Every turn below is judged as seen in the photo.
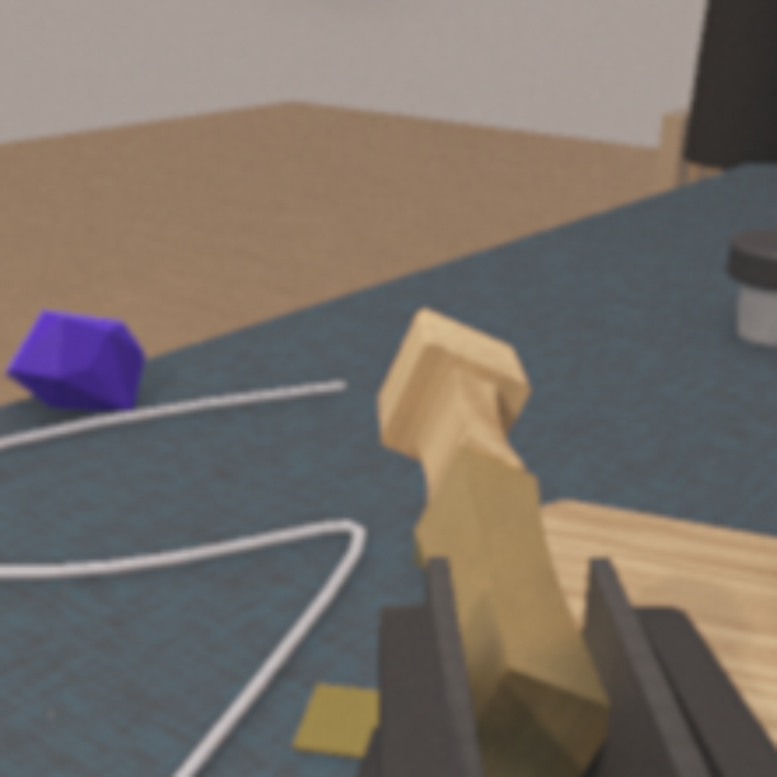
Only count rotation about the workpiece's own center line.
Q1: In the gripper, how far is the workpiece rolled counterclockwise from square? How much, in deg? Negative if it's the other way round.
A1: -24
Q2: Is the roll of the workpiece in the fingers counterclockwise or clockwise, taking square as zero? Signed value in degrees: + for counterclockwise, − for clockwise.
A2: -24
